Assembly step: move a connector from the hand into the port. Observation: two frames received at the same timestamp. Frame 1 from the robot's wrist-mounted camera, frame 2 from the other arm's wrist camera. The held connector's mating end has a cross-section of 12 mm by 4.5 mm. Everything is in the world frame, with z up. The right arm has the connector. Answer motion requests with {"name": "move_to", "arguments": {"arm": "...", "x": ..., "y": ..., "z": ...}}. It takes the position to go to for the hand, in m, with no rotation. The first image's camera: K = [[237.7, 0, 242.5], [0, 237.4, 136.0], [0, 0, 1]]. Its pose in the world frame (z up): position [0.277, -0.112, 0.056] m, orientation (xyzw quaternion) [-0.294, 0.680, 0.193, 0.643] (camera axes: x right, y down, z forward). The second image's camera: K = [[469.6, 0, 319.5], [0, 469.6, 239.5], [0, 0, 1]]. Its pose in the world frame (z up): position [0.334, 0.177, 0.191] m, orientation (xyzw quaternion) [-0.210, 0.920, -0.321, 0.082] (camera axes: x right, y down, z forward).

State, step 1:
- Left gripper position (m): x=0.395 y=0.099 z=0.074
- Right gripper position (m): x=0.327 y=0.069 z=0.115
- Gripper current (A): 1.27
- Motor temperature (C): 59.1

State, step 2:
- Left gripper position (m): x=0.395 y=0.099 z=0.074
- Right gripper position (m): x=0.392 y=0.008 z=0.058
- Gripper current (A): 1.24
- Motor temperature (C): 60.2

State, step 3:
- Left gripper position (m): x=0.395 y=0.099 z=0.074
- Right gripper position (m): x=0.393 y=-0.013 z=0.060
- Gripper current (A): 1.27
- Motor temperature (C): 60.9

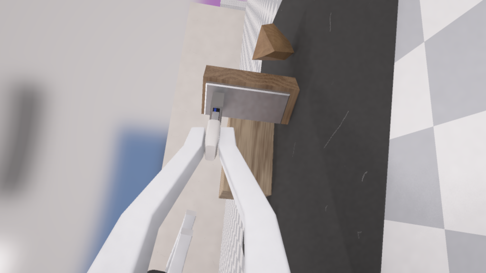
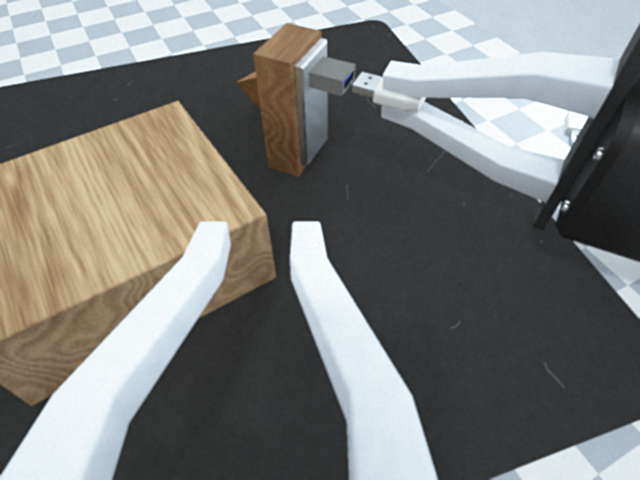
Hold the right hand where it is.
{"name": "move_to", "arguments": {"arm": "right", "x": 0.393, "y": -0.013, "z": 0.060}}
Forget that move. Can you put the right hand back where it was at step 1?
{"name": "move_to", "arguments": {"arm": "right", "x": 0.327, "y": 0.069, "z": 0.115}}
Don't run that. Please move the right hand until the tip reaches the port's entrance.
{"name": "move_to", "arguments": {"arm": "right", "x": 0.397, "y": -0.013, "z": 0.060}}
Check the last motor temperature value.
60.9 C
